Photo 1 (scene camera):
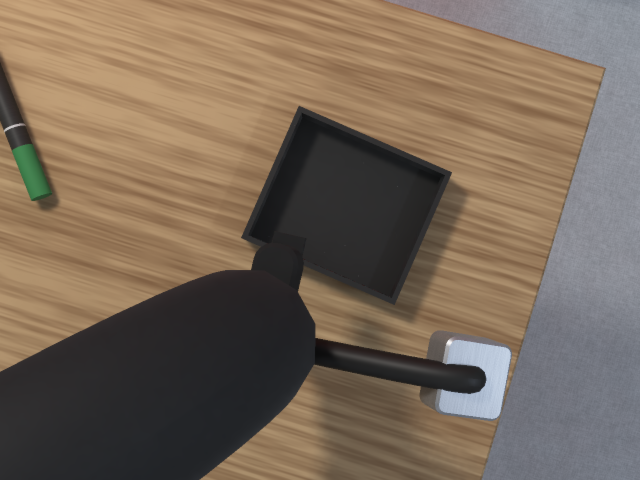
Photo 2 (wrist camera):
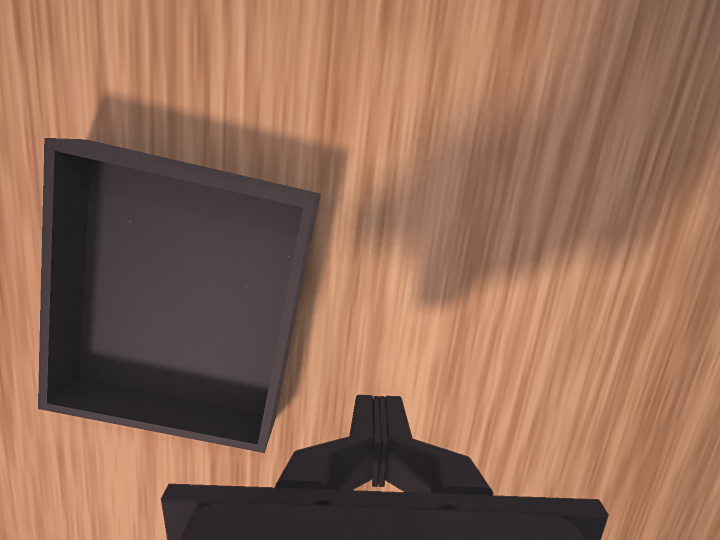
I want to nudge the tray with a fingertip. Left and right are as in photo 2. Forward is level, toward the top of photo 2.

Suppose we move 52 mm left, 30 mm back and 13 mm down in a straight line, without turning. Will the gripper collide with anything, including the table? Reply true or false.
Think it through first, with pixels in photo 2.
Path of the gripper's tip: (377, 416) to (258, 456)
Height above the table: 53 mm to 40 mm
Nothing is in the way.
Answer: false
